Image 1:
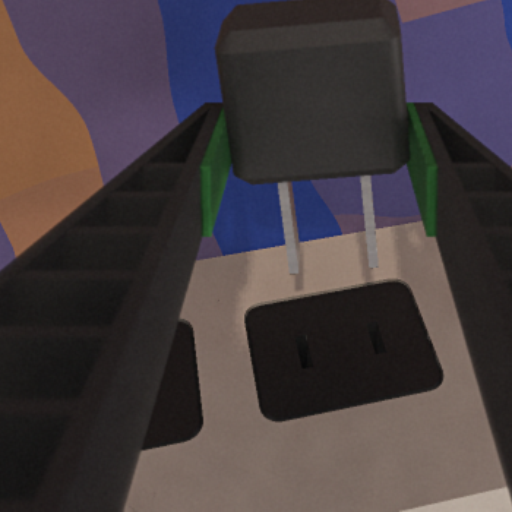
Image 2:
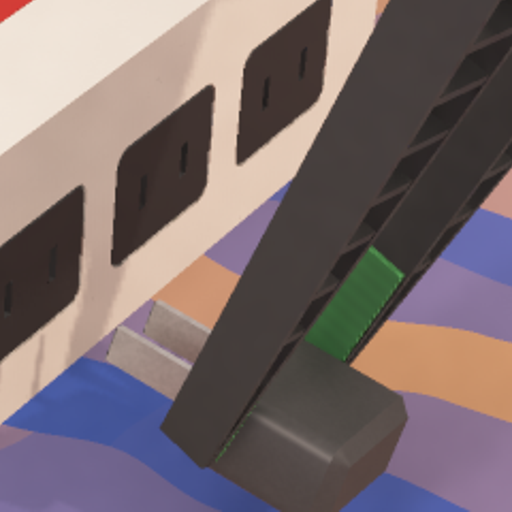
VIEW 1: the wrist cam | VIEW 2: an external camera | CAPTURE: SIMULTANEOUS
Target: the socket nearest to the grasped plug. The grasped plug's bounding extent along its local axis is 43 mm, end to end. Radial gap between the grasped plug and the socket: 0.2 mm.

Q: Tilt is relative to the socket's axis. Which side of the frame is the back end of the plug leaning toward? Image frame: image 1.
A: Left
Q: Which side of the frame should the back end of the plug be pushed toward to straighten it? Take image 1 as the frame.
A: Right
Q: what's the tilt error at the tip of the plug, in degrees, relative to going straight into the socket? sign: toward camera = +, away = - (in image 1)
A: +9°
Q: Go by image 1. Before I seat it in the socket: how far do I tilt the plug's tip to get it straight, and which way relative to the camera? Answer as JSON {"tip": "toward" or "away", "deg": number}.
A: {"tip": "away", "deg": 9}
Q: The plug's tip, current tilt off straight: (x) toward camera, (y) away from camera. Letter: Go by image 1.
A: x
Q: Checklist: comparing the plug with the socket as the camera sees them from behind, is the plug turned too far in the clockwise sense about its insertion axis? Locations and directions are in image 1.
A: Yes
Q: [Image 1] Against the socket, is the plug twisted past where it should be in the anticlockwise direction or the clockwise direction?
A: clockwise
